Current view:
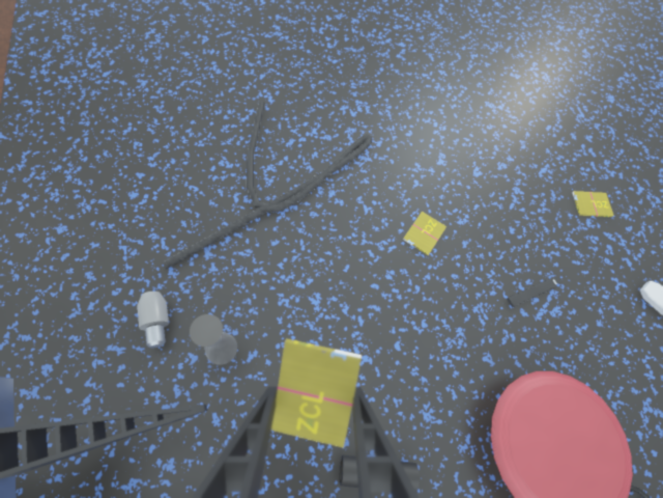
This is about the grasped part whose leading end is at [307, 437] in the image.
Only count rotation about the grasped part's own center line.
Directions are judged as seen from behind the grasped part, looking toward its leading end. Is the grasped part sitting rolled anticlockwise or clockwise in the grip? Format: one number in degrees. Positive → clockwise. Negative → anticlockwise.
+8
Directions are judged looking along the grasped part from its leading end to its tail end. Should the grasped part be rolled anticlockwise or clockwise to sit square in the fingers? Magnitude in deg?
8° clockwise
